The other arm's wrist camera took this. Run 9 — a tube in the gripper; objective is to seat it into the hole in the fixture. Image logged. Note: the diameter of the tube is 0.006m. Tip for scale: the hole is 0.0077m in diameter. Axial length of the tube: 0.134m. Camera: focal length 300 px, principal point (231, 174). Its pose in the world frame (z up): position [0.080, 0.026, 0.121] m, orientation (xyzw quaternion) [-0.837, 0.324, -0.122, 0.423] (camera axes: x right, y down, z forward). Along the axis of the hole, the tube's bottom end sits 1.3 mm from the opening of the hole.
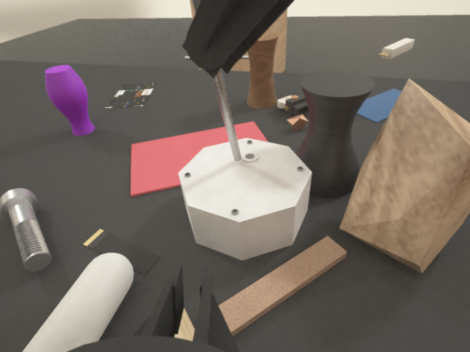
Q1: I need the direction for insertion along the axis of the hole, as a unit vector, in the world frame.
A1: [0.00, 0.00, -1.00]

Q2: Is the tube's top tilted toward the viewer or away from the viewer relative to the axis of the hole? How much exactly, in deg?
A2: 13° toward

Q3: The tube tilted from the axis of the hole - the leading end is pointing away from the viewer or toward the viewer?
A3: Away

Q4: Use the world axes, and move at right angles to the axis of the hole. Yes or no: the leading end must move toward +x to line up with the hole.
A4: Yes

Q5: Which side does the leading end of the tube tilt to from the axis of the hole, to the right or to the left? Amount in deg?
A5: 6° right

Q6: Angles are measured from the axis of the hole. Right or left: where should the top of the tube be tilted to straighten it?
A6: right

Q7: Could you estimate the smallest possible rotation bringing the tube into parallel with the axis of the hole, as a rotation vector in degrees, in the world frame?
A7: [-5, 13, 0]

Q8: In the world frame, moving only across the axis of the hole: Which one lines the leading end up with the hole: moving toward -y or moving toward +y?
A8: -y
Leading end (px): (237, 158)
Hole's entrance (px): (249, 156)
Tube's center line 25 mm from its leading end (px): (231, 134)
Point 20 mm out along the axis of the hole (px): (249, 133)
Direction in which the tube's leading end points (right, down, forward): [0.18, 0.62, 0.76]
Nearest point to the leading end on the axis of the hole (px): (249, 154)
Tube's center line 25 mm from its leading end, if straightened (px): (235, 129)
